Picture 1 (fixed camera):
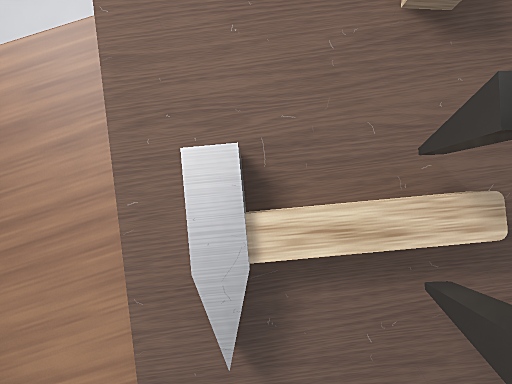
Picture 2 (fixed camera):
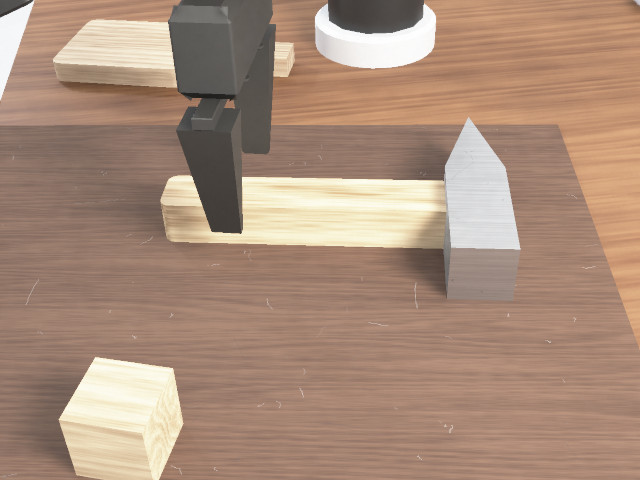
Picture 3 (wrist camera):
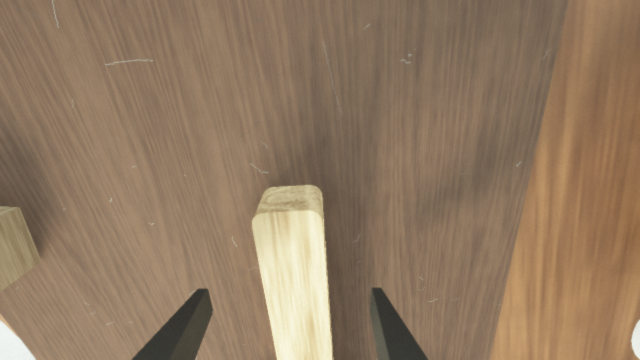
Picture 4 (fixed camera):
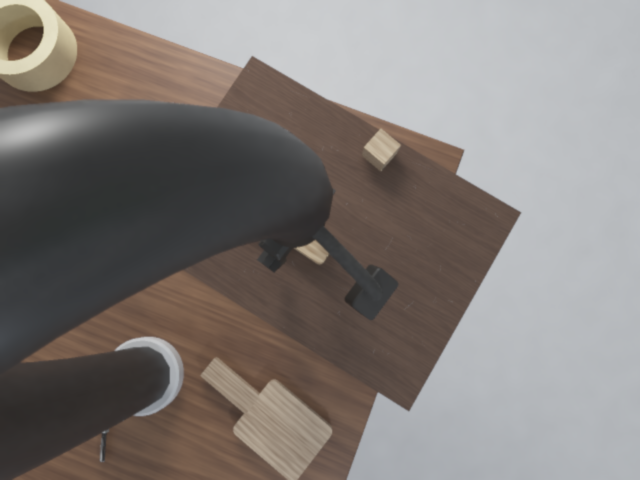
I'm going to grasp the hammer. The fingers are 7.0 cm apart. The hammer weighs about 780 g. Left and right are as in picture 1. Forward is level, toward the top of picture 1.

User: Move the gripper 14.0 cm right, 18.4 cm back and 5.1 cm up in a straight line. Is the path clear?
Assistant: Yes.
